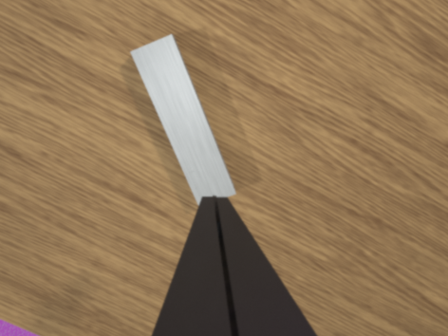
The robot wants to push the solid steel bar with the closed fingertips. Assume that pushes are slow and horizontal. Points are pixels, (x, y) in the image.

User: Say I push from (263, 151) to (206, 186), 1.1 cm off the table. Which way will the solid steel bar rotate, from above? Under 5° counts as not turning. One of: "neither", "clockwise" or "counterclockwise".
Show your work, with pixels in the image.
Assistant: In the image, it goes mostly left.
The center of mass is at (186, 124).
The push's line passes below the center of mass.
Pushing left, below the center of mass, turns it clockwise.
Answer: clockwise
